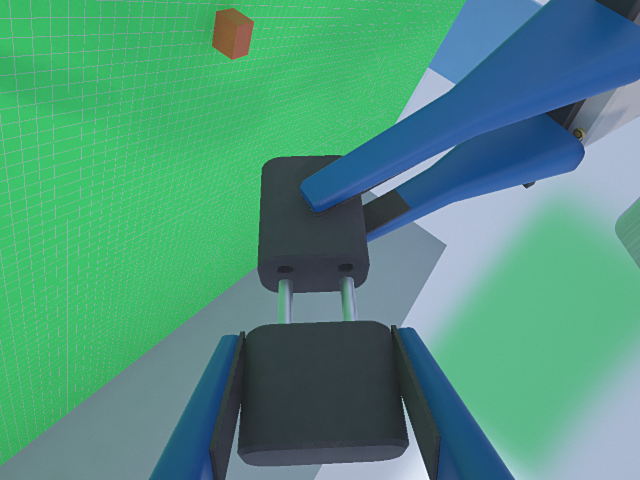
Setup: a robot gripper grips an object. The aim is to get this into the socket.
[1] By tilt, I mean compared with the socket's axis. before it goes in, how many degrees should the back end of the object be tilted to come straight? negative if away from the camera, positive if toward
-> -7°
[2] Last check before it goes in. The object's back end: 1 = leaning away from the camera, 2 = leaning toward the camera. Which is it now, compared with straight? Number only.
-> 2
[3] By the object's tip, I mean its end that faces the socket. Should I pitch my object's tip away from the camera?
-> No.
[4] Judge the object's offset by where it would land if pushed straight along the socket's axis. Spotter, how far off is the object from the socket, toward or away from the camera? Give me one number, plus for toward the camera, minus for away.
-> -2.1 mm
